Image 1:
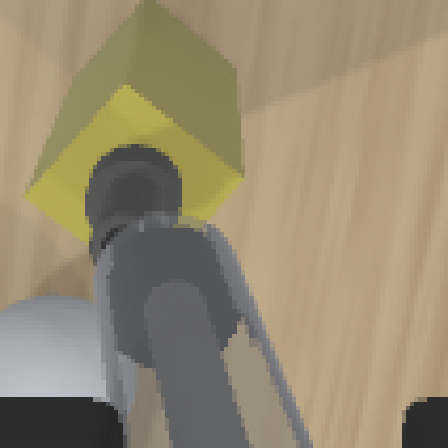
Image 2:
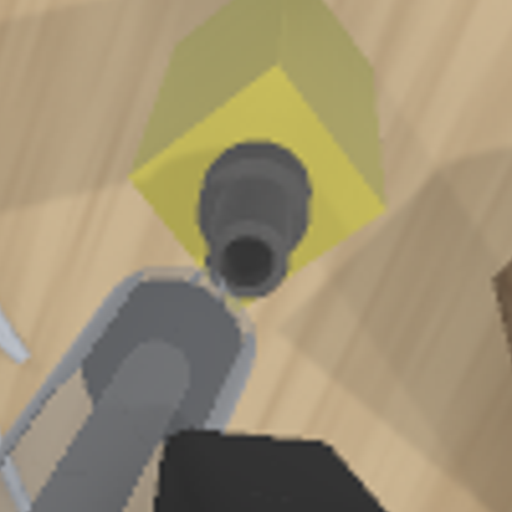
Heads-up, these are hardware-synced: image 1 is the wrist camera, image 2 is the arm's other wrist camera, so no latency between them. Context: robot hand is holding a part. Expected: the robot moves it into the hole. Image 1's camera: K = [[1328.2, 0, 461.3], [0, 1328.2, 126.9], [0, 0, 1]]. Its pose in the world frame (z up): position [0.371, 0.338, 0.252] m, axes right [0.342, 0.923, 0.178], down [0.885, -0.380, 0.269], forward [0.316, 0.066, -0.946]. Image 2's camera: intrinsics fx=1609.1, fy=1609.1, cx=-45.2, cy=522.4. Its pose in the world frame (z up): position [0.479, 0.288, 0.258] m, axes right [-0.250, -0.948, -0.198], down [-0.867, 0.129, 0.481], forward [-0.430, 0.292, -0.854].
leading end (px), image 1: (153, 225)
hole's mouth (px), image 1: (125, 247)
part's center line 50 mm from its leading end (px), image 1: (202, 415)
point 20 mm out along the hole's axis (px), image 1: (113, 312)
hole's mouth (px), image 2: (247, 262)
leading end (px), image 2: (208, 283)
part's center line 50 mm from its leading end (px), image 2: (92, 482)
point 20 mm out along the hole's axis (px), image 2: (238, 334)
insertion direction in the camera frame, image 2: [0.20, -0.48, 0.85]
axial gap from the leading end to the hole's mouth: 0.4 mm
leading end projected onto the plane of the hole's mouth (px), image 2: (208, 281)
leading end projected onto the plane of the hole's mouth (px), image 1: (153, 224)
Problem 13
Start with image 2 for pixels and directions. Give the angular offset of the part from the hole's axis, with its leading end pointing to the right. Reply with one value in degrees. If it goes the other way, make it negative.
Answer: +7
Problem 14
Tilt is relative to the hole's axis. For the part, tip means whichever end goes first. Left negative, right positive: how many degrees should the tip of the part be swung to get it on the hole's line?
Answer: -7°
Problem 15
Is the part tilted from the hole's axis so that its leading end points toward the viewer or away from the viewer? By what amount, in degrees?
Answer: away, 1°
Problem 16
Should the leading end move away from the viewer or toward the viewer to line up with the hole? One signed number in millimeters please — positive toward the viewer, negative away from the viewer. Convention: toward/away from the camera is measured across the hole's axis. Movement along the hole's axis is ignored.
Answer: +2.7
